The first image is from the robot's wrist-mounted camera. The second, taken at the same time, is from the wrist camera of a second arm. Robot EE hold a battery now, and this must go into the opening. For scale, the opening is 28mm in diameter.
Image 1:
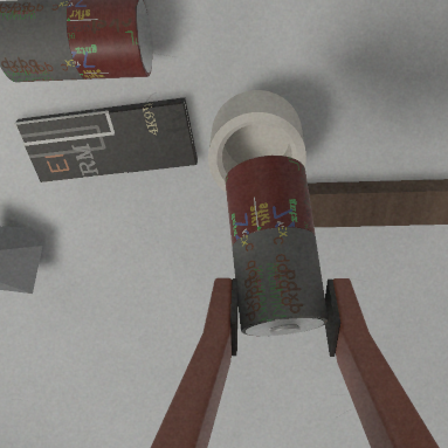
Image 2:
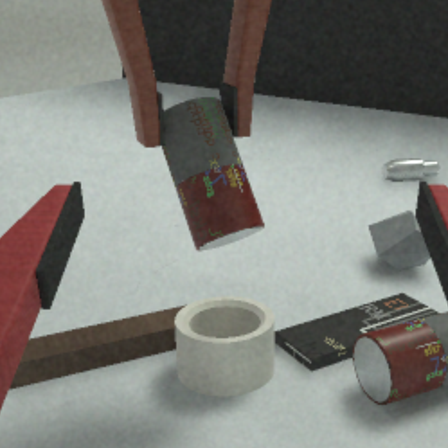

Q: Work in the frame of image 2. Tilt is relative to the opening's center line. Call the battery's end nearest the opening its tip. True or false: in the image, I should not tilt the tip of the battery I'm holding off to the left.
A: False
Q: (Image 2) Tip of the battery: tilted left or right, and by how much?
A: Right by 17°
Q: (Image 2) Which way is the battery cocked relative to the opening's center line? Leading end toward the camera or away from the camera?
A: Toward
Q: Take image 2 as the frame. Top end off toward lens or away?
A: away
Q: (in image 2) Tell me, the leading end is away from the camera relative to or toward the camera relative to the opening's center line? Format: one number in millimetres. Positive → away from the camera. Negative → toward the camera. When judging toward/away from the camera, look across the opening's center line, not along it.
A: -13.7
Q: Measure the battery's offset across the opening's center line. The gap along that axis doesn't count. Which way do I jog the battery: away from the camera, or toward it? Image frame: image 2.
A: away
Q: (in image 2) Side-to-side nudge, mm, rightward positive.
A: -3.1 mm
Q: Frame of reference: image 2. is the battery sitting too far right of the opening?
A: yes
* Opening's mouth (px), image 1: (257, 160)
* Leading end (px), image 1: (265, 176)
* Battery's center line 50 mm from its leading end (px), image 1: (284, 327)
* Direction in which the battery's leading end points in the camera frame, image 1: [-0.10, -0.96, 0.26]
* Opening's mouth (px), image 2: (224, 317)
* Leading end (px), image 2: (230, 238)
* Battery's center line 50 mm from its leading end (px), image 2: (187, 112)
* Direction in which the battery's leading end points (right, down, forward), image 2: [0.33, 0.93, -0.19]
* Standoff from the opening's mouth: 38.1 mm
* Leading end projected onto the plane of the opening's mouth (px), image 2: (233, 334)
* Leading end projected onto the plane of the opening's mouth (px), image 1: (262, 126)
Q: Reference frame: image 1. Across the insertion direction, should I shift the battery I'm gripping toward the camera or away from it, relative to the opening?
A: I should shift it away from the camera.
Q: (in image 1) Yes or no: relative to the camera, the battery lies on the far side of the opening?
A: No
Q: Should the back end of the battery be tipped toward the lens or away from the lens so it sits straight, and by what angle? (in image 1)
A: Toward the lens, 33°
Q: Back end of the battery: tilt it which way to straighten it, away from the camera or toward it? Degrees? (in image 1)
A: Toward the camera, 33°
